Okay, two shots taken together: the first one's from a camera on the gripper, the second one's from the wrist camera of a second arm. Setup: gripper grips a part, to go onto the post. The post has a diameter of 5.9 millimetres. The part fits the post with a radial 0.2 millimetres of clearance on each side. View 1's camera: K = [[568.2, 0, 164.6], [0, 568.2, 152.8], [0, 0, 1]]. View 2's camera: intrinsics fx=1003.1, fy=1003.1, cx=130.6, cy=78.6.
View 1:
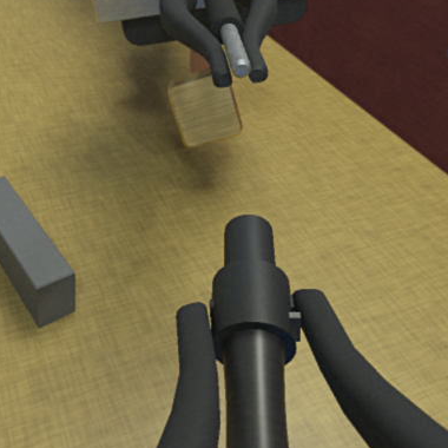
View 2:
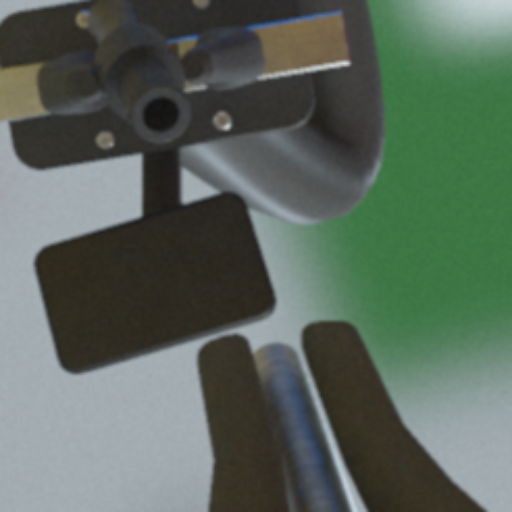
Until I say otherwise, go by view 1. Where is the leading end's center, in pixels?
(248, 231)

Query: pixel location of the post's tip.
(241, 70)

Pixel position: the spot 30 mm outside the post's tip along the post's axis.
(257, 117)

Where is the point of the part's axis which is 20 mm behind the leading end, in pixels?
(251, 307)

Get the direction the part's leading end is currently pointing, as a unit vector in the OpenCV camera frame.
[0.09, -0.59, 0.80]

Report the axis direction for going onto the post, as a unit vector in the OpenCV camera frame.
[-0.02, -0.51, 0.86]

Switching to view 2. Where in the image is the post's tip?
(273, 361)

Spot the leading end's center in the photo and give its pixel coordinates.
(161, 114)

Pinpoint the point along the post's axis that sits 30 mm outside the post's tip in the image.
(237, 244)

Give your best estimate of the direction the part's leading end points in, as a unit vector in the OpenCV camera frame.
[0.16, 0.33, -0.93]

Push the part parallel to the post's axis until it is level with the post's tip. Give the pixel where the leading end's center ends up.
(195, 285)

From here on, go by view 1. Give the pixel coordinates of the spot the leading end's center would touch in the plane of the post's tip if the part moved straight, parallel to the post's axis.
(220, 105)

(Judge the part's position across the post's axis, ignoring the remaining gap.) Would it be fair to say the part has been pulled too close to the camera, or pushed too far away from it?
pushed

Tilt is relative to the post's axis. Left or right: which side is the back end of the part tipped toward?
Left

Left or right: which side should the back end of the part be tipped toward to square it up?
Right

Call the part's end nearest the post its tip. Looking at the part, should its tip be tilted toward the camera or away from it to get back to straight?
away

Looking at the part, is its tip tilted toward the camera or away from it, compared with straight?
toward
